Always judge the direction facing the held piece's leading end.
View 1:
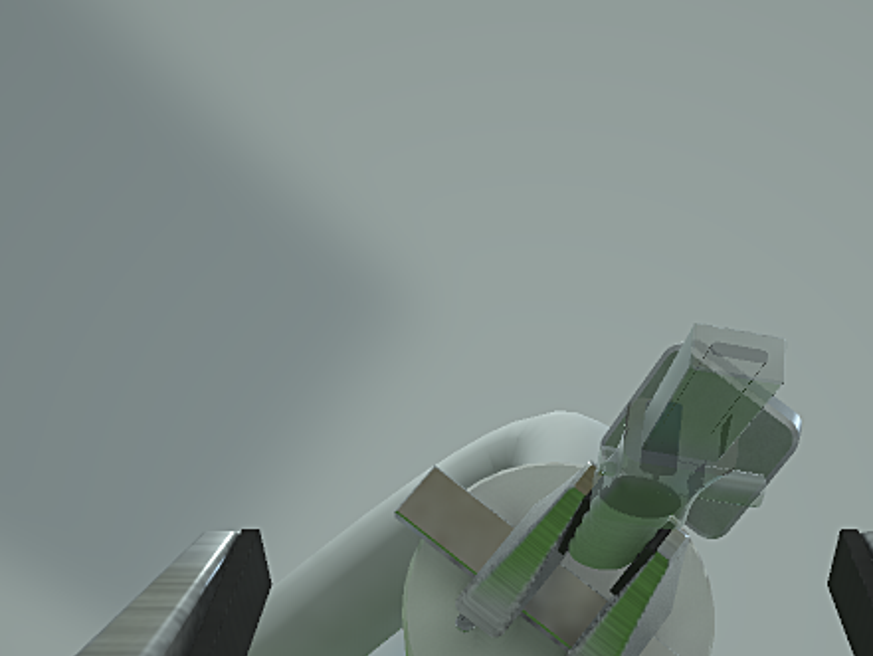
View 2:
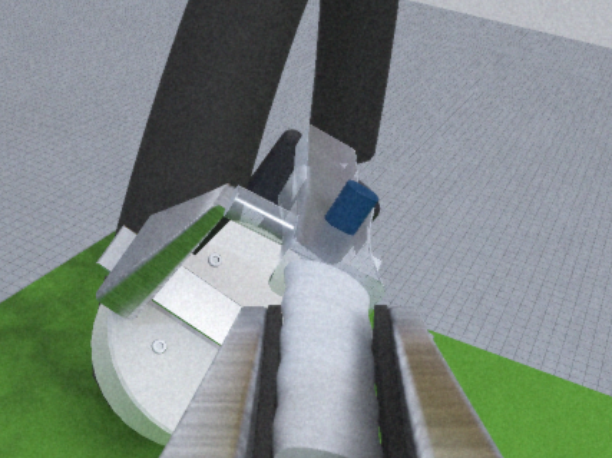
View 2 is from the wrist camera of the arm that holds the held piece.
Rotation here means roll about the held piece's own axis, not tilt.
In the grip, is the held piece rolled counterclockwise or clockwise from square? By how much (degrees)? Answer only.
30° counterclockwise
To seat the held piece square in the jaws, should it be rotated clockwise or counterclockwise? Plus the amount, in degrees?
30° clockwise
